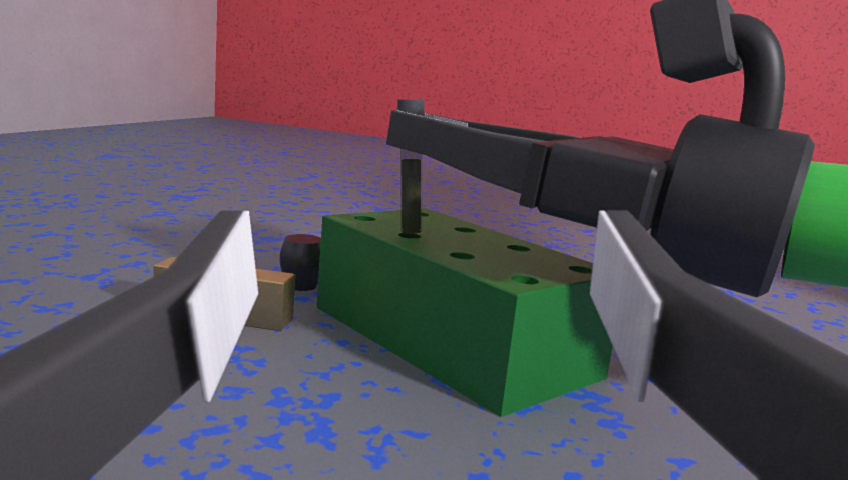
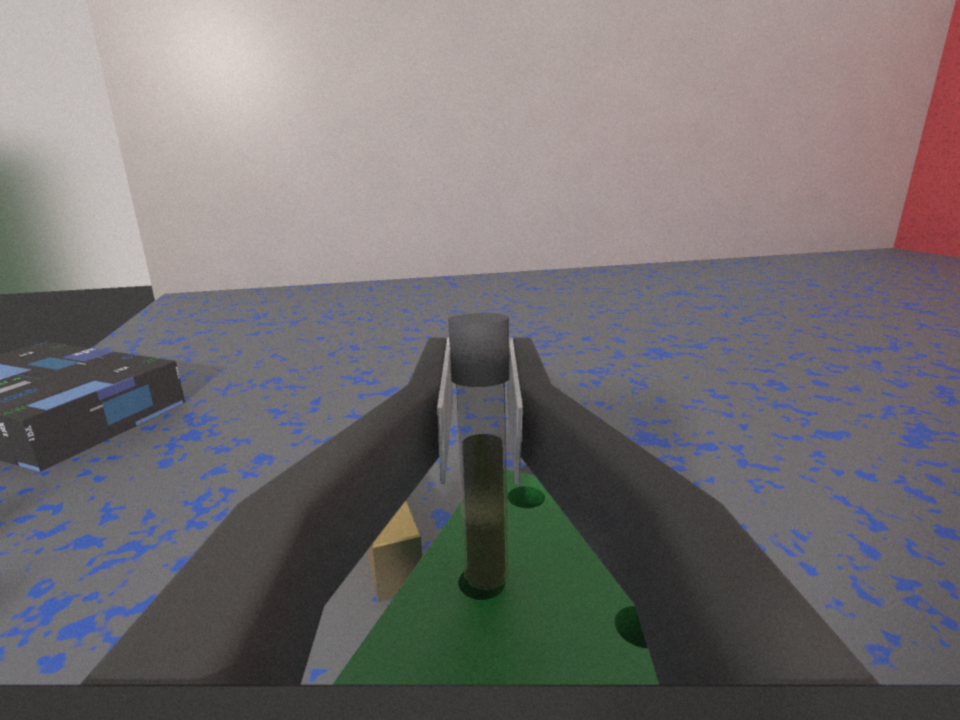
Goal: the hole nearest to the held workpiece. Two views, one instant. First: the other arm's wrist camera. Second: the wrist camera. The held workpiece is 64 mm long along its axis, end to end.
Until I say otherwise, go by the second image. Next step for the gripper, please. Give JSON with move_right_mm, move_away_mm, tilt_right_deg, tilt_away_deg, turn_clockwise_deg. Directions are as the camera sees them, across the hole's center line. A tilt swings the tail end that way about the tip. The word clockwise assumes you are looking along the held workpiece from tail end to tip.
{"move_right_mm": -1.2, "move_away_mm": 0.2, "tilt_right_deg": 1, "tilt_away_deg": -6, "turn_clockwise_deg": 0}
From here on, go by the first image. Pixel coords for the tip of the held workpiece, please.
(411, 231)
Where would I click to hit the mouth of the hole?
(409, 235)
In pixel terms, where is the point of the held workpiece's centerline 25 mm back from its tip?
(411, 181)
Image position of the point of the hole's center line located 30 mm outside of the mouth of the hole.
(415, 175)
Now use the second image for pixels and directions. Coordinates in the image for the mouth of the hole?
(481, 581)
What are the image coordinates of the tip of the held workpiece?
(486, 576)
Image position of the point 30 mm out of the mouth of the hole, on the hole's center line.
(480, 476)
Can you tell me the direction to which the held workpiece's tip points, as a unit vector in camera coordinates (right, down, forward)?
[0.03, 0.97, 0.25]
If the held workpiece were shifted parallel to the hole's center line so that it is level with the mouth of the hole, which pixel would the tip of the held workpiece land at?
(486, 582)
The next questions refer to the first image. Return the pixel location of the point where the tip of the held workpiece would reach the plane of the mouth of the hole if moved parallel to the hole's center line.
(411, 235)
